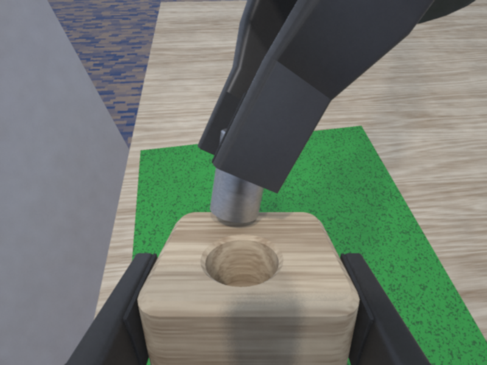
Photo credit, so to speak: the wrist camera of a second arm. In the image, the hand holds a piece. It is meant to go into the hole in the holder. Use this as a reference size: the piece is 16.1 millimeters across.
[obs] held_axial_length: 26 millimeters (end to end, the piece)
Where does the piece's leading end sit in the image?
[234, 210]
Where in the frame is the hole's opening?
[242, 256]
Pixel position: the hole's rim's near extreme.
[243, 283]
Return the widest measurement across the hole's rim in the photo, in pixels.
74
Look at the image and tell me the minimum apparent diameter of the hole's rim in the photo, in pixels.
46
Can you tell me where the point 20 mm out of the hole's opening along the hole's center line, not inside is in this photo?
[241, 187]
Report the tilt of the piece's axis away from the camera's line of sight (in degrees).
64
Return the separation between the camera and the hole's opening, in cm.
7.2 cm
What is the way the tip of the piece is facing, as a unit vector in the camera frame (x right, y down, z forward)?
[-0.18, 0.93, 0.33]
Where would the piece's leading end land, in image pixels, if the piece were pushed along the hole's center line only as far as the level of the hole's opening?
[234, 220]
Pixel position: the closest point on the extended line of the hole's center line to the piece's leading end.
[241, 244]
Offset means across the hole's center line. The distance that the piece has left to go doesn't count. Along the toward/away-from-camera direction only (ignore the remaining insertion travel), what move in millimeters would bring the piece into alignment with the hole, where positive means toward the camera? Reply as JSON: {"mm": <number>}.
{"mm": 19.7}
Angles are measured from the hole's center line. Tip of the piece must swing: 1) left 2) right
2
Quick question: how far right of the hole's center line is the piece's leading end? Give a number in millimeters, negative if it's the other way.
-2.0
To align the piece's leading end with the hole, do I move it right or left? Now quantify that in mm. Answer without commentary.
2.0 mm right
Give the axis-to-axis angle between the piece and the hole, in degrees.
11
